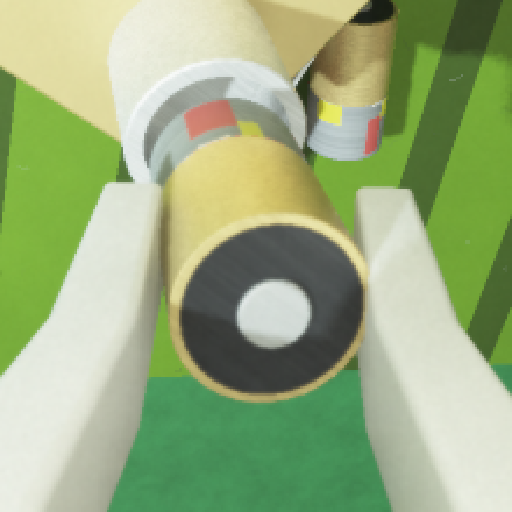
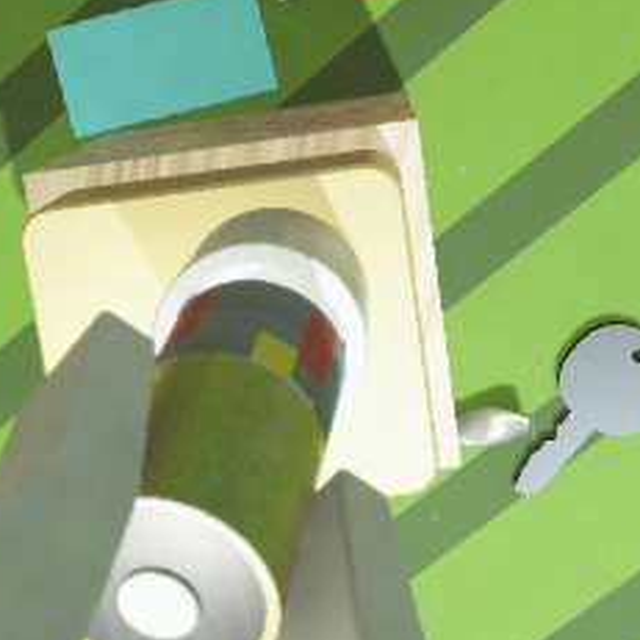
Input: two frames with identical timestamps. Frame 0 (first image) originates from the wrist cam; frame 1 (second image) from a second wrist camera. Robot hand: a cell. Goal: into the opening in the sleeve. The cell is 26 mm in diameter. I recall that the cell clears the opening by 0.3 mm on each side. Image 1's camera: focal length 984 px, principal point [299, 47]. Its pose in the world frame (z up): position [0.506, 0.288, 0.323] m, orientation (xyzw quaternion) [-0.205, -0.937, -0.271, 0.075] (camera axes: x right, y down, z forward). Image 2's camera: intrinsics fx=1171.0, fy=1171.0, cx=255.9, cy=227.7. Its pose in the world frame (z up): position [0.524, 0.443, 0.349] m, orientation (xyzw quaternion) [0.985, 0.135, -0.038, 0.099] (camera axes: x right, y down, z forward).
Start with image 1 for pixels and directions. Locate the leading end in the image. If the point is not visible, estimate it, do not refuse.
[225, 168]
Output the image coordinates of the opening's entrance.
[217, 140]
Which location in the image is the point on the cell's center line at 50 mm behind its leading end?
[273, 311]
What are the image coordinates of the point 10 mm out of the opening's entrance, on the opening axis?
[228, 173]
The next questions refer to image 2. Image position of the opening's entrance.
[258, 349]
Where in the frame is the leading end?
[258, 357]
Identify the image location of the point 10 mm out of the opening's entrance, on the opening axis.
[251, 369]
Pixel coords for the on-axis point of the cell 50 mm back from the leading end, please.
[160, 598]
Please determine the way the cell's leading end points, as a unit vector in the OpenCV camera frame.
[0.21, -0.42, 0.88]
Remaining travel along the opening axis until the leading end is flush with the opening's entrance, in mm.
7.0 mm
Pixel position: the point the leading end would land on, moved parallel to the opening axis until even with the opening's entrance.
[262, 343]
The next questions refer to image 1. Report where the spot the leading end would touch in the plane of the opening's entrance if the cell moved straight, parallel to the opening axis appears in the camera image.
[217, 145]
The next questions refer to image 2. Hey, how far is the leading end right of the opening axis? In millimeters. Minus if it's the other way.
0.4
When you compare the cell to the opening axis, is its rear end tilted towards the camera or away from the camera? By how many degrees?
Away, 16°
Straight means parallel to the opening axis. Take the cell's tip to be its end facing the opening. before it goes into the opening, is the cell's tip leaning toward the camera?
yes
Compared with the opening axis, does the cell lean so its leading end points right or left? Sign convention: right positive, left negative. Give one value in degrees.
2
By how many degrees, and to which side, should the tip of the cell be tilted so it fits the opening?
2° to the left
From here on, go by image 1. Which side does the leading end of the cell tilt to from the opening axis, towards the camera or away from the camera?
Away
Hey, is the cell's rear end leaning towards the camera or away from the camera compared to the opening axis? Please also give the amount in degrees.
Towards, 16°
